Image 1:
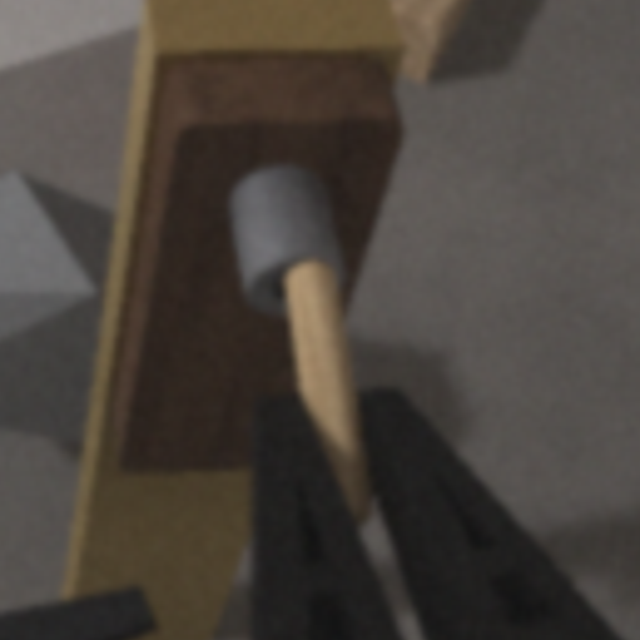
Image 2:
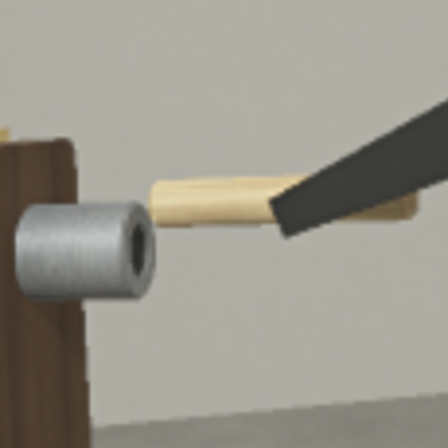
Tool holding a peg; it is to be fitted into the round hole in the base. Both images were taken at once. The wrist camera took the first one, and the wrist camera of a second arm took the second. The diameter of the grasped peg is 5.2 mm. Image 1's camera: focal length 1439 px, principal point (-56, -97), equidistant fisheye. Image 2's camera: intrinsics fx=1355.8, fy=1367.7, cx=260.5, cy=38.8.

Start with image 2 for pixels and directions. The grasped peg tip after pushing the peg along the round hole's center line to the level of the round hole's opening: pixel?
(138, 205)

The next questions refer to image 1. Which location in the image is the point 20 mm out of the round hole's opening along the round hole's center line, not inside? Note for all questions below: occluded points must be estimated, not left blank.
(327, 446)

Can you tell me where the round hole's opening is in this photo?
(295, 287)

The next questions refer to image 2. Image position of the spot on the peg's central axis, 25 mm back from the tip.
(373, 197)

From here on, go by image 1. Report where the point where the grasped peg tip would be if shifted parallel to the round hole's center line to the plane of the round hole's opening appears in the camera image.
(306, 258)

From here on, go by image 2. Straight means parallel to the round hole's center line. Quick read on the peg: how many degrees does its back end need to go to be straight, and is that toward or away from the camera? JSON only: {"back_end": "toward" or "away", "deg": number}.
{"back_end": "away", "deg": 3}

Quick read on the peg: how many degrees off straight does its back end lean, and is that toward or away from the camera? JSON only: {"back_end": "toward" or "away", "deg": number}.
{"back_end": "toward", "deg": 3}

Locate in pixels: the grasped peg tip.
(154, 204)

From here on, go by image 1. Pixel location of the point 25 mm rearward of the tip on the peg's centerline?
(341, 481)

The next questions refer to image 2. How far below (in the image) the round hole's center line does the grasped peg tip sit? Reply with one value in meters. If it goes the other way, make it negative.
-0.0049

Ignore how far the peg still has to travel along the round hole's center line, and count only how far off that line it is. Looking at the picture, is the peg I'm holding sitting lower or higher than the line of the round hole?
higher

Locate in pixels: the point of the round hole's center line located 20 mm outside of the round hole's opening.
(315, 245)

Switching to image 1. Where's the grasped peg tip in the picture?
(309, 272)

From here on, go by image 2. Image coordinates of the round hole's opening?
(140, 250)

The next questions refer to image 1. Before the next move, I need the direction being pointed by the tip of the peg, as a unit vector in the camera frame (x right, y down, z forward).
[0.04, -0.60, 0.80]
